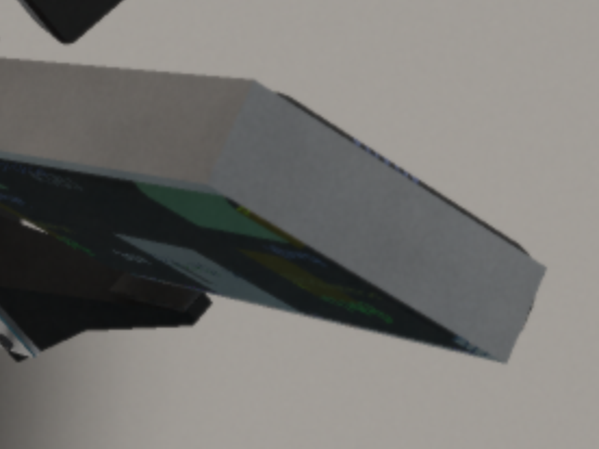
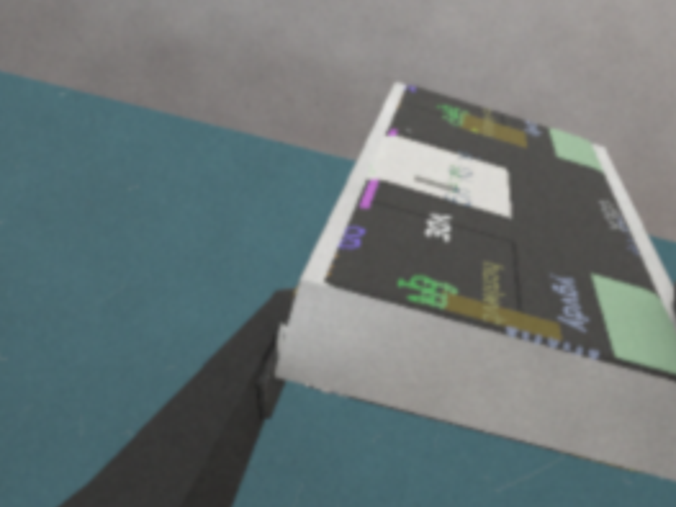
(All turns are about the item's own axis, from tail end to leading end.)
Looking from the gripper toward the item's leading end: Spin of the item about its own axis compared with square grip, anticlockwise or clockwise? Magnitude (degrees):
19° clockwise
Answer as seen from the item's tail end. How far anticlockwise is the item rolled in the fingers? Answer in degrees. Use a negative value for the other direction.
-19
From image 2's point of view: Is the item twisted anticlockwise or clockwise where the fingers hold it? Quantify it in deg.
19° clockwise
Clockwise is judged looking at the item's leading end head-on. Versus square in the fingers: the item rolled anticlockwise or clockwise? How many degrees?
19° anticlockwise
